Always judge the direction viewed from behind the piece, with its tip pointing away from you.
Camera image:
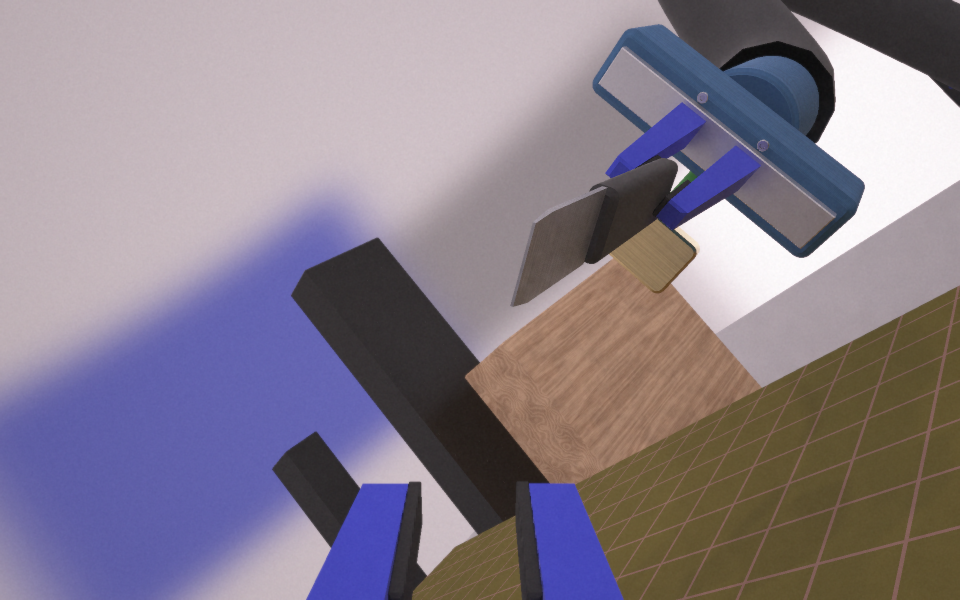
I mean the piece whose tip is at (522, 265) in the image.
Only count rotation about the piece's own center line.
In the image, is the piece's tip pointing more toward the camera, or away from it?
toward

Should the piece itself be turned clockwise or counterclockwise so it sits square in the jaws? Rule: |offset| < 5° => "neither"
counterclockwise
